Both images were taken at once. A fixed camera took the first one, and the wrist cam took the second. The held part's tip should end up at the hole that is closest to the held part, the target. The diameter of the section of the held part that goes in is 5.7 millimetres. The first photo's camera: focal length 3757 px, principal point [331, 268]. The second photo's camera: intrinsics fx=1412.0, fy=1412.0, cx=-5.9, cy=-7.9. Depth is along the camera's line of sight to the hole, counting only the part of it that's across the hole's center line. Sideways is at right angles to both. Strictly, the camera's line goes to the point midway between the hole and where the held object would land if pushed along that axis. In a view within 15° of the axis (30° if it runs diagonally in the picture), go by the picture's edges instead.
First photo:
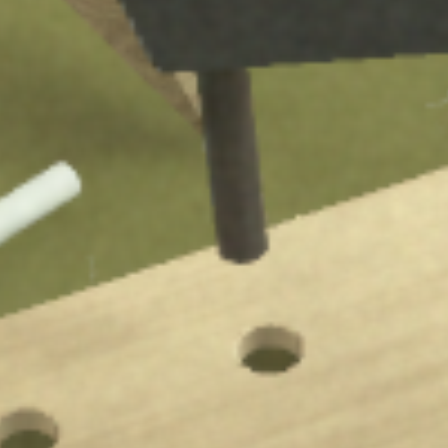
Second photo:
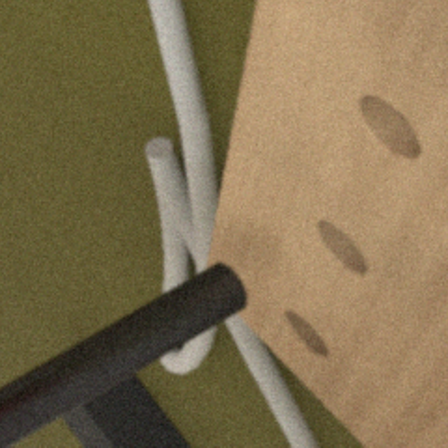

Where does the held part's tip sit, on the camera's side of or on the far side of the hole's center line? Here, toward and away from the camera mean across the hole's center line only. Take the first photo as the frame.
Far side

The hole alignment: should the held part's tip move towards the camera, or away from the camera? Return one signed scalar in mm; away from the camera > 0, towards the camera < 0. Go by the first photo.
-4.2

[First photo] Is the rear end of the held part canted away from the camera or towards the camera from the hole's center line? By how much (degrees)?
10° away

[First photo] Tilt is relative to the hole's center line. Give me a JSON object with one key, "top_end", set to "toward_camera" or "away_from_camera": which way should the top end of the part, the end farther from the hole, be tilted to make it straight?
{"top_end": "toward_camera"}

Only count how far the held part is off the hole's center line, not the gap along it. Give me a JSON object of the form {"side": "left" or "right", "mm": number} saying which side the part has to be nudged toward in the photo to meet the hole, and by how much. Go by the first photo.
{"side": "right", "mm": 2.3}
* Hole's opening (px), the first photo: [269, 347]
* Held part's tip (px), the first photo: [243, 251]
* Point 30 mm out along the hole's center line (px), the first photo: [259, 153]
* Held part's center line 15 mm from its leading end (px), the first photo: [230, 138]
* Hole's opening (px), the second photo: [340, 248]
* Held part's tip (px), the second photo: [235, 282]
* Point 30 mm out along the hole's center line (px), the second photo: [135, 428]
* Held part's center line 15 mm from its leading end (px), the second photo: [117, 351]
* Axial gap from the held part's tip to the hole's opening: 11.1 mm
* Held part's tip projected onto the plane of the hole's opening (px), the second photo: [308, 220]
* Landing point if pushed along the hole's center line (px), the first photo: [247, 321]

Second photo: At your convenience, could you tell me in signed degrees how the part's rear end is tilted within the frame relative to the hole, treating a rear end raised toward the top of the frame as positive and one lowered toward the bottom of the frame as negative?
+10°

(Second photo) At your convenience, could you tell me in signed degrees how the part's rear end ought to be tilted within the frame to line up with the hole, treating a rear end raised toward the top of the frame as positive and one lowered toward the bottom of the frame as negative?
-10°
